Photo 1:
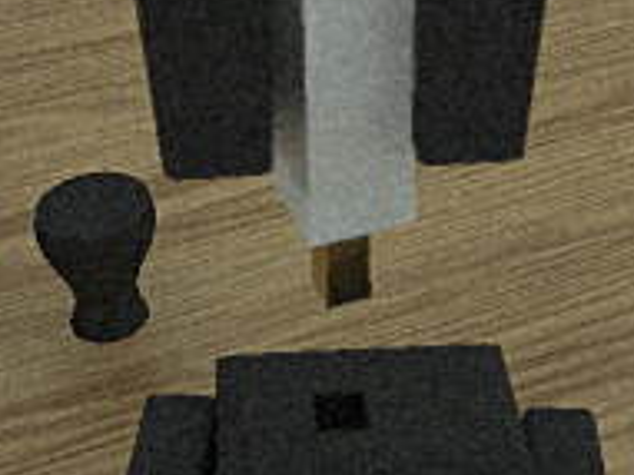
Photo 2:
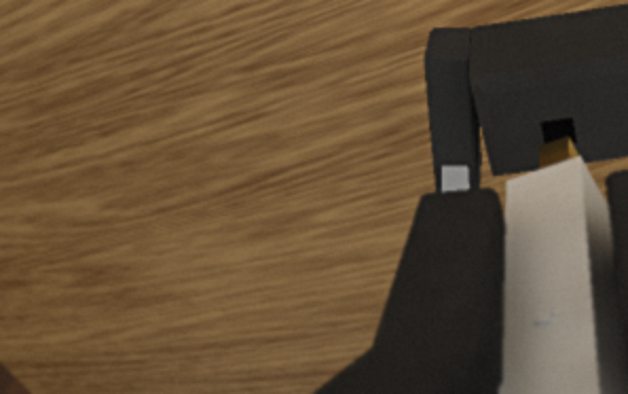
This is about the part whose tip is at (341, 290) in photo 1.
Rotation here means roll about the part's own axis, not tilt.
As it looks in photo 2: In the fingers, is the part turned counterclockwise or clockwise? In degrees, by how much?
15.1° counterclockwise
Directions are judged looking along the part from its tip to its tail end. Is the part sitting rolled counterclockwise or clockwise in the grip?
Clockwise
